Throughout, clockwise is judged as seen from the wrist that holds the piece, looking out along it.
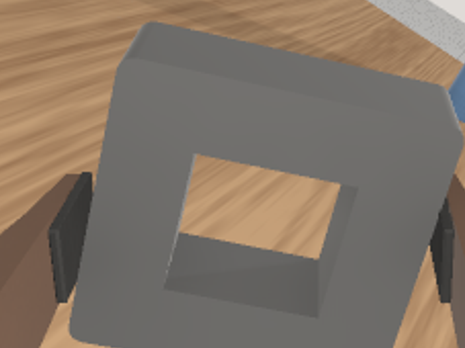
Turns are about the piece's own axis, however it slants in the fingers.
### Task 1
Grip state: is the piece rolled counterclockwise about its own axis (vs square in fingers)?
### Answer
No

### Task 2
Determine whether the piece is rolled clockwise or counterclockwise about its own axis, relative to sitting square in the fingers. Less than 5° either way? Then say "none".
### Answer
Clockwise
